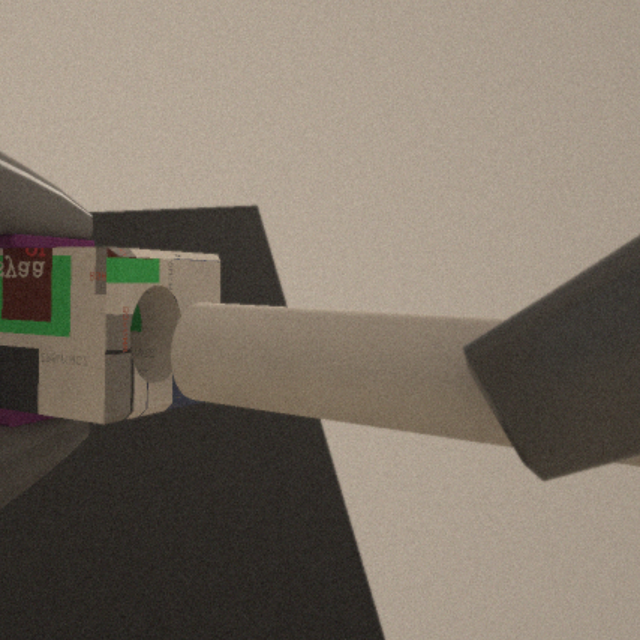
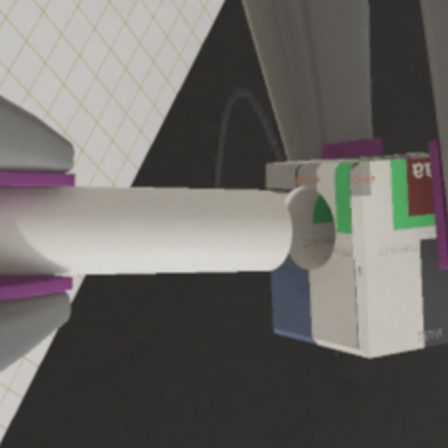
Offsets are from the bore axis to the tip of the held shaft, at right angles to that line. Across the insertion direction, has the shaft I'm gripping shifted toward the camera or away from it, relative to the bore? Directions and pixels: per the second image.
It has shifted away from the camera.
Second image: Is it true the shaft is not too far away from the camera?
No
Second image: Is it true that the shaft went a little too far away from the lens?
Yes
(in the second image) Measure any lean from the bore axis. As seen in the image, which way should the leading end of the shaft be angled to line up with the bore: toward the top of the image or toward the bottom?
top
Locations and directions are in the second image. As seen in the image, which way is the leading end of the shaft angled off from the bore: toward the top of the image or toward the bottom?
bottom
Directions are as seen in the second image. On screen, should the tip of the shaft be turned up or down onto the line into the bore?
up
